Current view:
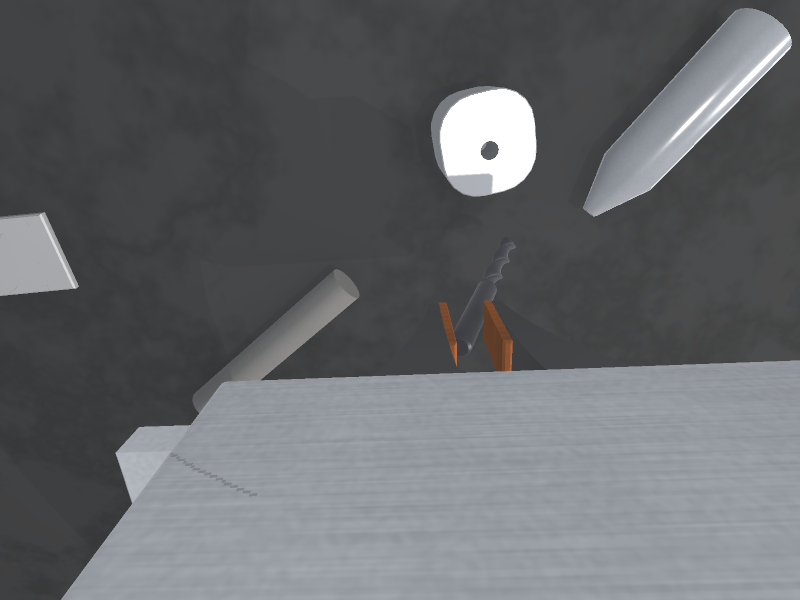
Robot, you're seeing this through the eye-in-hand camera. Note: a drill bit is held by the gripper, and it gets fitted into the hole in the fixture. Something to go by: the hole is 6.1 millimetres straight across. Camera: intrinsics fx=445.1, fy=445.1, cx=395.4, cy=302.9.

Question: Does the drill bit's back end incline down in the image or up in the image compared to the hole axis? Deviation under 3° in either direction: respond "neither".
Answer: neither
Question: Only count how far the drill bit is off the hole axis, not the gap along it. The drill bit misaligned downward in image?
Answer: Yes
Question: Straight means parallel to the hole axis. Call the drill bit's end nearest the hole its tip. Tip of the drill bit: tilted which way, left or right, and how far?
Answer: 24° to the right
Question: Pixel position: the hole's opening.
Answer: [489, 150]
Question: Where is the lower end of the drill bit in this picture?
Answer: [509, 242]
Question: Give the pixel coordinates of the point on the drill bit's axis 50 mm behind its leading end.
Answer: [480, 302]
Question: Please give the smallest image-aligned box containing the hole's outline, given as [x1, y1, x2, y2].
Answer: [480, 141, 498, 159]
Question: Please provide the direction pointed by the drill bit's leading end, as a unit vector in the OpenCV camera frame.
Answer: [0.36, -0.44, 0.82]
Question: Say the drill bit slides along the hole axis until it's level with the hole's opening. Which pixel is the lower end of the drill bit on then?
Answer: [507, 240]
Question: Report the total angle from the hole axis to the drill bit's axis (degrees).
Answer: 24°
